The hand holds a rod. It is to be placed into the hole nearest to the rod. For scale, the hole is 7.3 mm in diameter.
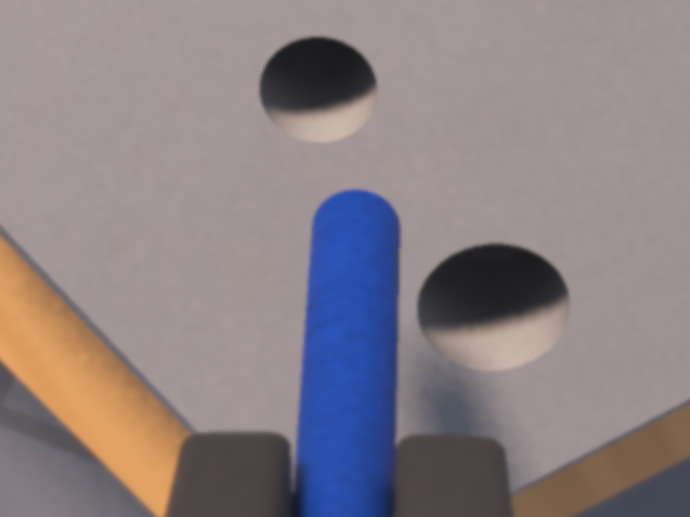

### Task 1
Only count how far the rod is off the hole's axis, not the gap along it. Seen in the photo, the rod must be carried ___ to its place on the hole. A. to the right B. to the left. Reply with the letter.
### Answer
B
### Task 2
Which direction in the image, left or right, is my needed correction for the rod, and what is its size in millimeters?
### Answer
Left, 2.5 mm
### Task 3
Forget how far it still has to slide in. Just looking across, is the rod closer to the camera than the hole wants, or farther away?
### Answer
farther away
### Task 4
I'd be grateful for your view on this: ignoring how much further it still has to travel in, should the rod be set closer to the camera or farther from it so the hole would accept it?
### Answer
closer
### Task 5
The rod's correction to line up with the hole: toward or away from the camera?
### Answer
Toward
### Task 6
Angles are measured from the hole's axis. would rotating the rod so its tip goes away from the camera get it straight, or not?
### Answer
no
